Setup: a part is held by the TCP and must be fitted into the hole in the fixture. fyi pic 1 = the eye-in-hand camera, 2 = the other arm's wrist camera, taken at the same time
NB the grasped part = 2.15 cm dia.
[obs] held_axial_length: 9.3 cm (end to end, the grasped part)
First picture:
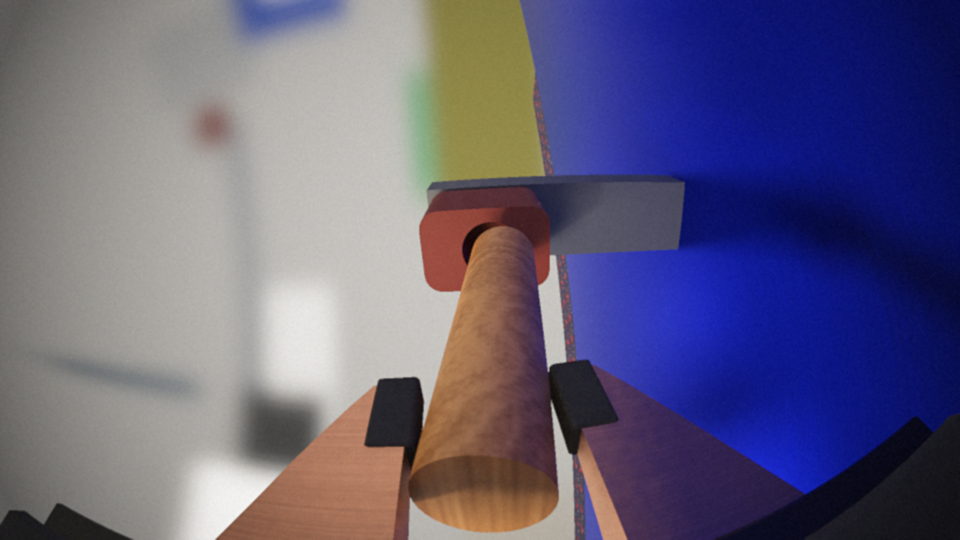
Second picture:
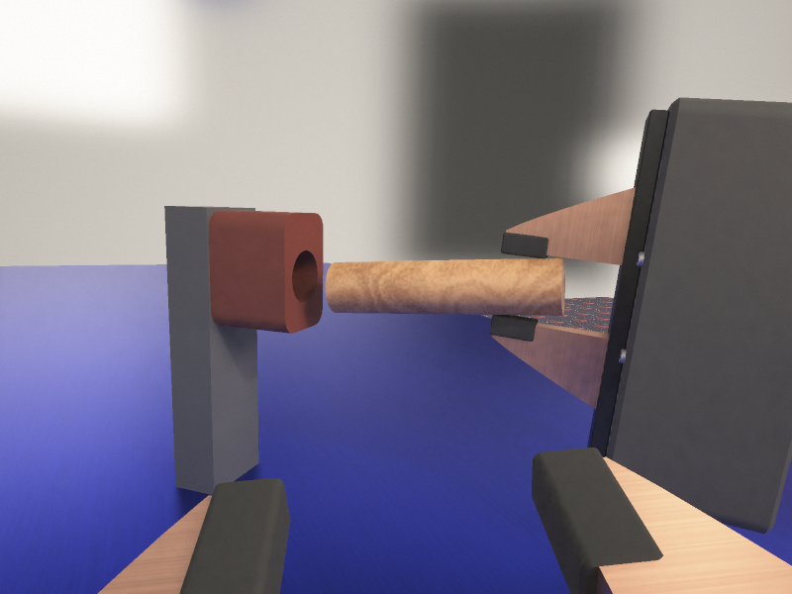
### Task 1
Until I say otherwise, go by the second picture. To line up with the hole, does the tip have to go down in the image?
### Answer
no

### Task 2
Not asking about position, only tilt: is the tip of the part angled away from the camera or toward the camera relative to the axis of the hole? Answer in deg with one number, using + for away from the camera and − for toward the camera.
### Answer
0

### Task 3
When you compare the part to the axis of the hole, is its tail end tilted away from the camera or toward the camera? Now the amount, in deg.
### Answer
0°

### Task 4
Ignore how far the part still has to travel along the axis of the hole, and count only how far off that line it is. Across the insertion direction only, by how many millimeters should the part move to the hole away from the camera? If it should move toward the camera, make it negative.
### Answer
-3 mm

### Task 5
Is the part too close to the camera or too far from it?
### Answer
Too far
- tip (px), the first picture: (503, 256)
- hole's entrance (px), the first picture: (491, 250)
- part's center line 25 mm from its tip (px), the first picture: (500, 288)
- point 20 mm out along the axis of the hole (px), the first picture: (492, 271)
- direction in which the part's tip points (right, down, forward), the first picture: [0.08, -0.40, 0.91]
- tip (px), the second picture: (336, 287)
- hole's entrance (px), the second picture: (305, 276)
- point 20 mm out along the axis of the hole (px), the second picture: (348, 280)
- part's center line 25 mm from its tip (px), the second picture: (391, 287)
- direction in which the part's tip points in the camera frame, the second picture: [-0.95, -0.01, 0.33]
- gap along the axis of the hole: 13 mm
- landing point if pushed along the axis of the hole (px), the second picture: (308, 285)
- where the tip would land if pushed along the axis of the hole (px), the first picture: (501, 242)
